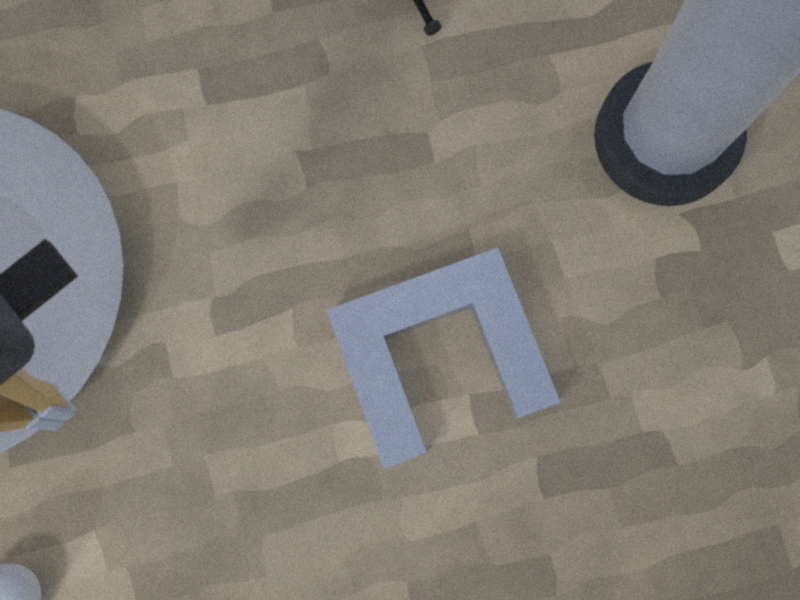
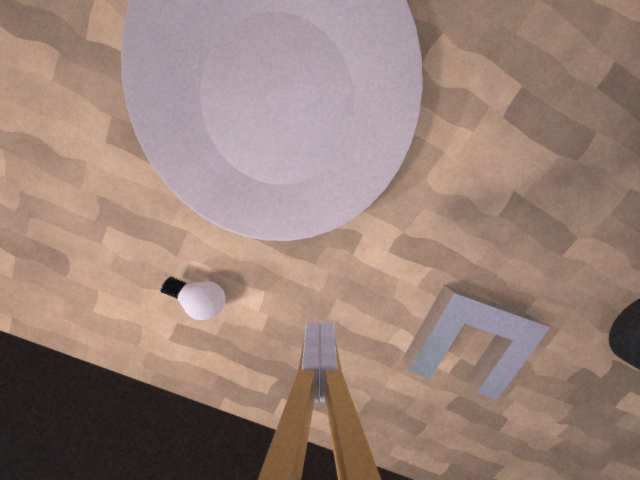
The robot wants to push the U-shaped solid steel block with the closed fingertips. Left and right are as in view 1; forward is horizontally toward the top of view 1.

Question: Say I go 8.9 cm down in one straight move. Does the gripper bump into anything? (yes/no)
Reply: no
